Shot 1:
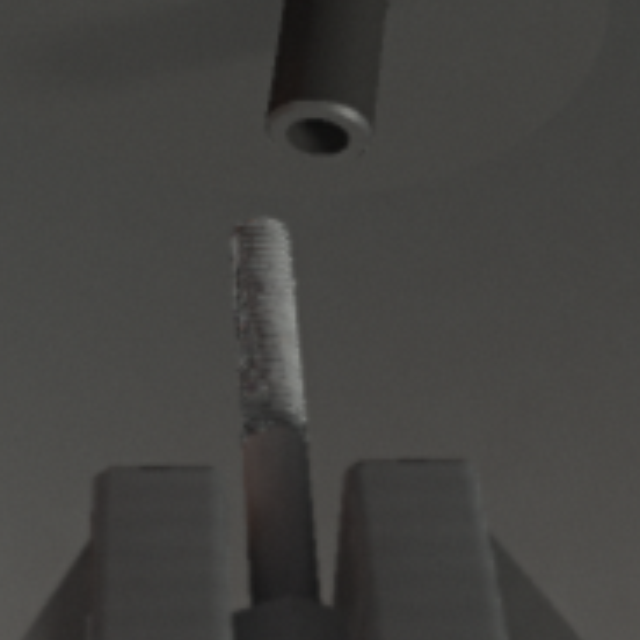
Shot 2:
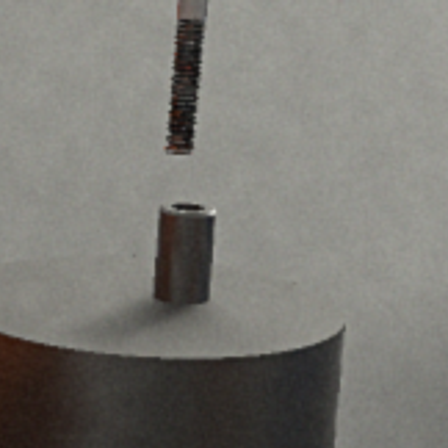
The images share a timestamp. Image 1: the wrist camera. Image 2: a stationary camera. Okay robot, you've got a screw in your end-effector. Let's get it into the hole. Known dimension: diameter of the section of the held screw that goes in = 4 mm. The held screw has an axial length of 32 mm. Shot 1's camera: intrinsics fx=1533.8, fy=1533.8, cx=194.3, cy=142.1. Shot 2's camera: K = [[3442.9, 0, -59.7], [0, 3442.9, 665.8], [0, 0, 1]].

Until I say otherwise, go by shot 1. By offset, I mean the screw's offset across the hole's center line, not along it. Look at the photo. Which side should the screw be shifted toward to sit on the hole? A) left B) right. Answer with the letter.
B
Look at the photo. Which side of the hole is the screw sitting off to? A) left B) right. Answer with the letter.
A
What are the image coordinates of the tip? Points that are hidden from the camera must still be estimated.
[260, 236]
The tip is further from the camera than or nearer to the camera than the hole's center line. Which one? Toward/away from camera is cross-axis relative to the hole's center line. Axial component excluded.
Further
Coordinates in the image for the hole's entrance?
[317, 137]
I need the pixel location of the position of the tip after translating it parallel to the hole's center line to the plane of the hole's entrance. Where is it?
[273, 144]
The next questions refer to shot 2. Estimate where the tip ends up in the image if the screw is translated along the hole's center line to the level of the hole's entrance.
[175, 211]
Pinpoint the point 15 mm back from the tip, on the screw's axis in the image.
[189, 36]
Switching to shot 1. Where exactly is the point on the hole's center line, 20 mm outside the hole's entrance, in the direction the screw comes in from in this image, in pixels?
[284, 400]
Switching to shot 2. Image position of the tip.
[179, 153]
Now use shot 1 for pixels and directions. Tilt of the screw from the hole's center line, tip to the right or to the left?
Left
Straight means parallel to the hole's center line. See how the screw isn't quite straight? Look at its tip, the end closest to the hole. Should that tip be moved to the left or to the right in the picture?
Right
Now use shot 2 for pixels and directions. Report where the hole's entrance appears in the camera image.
[187, 207]
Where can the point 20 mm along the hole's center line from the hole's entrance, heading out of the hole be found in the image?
[199, 54]
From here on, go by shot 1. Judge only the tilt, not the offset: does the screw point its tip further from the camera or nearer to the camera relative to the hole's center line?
Further
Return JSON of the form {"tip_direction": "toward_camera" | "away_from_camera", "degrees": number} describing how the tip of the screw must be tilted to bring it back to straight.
{"tip_direction": "toward_camera", "degrees": 12}
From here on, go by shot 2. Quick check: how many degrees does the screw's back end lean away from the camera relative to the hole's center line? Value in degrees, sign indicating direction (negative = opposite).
15
